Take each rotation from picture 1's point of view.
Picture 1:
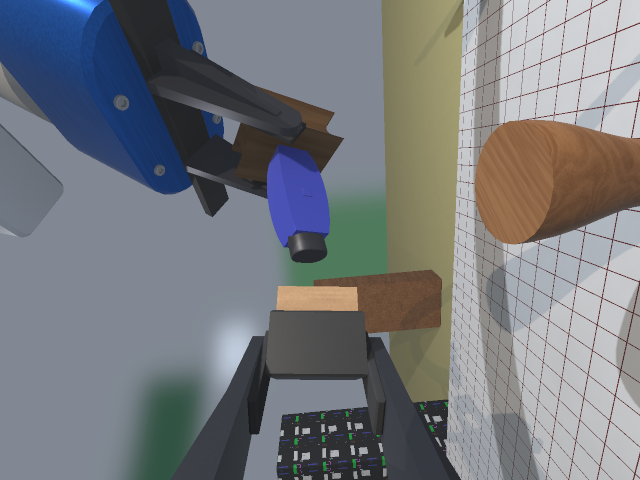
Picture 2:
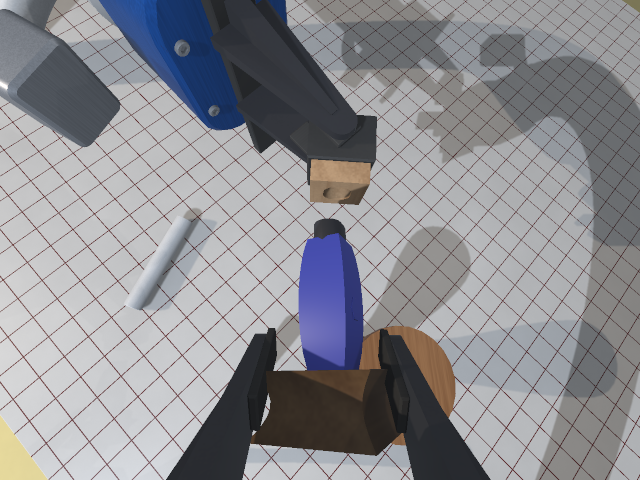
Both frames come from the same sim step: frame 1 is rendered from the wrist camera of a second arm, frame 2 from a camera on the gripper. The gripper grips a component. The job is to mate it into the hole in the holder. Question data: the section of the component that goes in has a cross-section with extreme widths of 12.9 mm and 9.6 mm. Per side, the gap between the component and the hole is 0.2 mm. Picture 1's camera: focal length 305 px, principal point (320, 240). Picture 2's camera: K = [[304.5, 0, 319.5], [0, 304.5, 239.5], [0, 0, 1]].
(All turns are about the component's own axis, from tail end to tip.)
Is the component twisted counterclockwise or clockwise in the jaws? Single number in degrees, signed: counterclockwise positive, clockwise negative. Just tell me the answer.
-24.2
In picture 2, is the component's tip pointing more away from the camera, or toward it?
away
